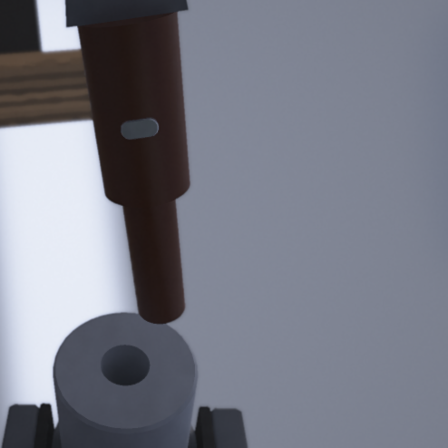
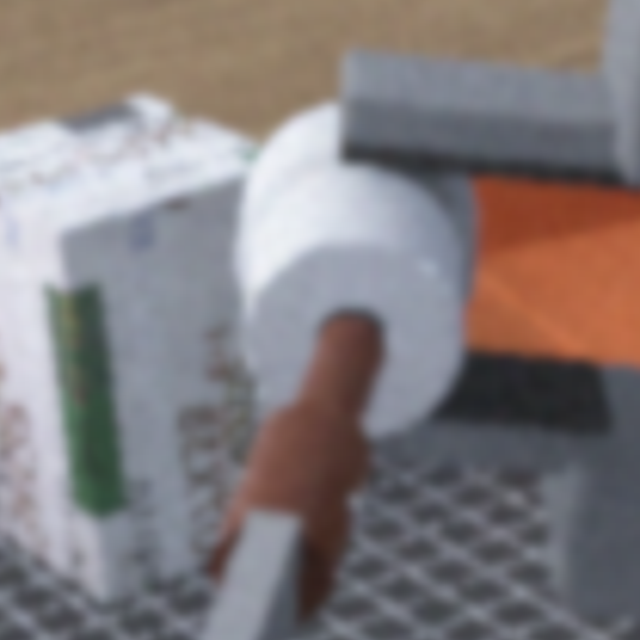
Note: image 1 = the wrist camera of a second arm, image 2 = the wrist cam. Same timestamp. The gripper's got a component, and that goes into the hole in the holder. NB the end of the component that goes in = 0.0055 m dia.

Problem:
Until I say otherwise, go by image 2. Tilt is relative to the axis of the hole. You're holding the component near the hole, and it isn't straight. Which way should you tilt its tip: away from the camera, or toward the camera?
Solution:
away
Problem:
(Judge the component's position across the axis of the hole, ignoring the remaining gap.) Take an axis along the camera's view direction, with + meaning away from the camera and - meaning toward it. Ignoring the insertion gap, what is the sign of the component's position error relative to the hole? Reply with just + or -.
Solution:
-
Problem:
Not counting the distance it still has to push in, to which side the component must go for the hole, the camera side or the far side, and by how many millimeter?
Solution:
To the far side, 4 mm.
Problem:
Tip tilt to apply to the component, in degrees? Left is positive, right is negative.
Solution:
+8.4°
